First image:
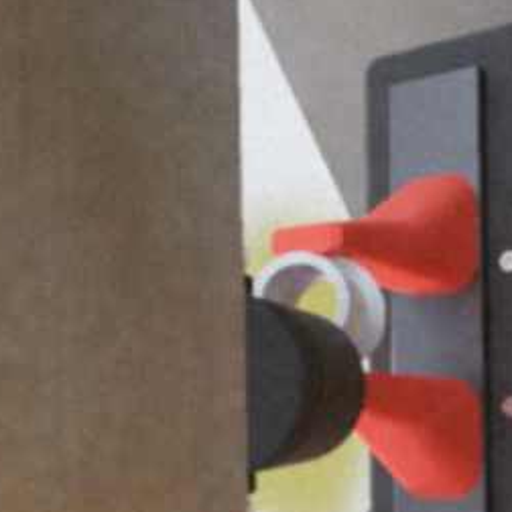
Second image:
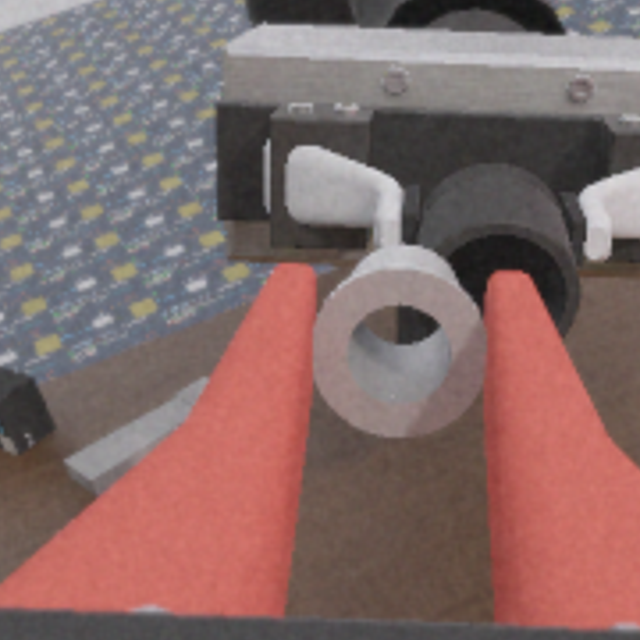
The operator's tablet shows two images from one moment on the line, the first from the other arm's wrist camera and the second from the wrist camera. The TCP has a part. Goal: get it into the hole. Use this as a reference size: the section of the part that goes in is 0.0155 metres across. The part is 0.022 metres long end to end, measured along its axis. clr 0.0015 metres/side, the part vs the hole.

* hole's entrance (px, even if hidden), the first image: [294, 386]
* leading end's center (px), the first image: [298, 302]
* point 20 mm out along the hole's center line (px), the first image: [339, 388]
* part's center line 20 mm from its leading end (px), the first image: [325, 314]
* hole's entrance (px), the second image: [498, 297]
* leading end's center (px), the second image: [403, 301]
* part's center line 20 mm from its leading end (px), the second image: [399, 349]
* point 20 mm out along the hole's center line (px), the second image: [507, 365]
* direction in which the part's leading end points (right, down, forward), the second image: [0.03, -0.36, 0.93]
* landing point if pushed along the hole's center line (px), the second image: [403, 287]
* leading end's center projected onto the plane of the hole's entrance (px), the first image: [287, 299]
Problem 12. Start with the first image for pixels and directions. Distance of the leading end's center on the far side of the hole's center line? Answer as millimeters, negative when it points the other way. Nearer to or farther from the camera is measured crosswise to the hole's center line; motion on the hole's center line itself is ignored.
3
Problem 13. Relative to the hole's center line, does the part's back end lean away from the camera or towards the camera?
away
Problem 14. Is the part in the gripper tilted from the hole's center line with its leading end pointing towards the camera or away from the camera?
towards
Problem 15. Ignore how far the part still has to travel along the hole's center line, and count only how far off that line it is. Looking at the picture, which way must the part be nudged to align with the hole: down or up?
Down
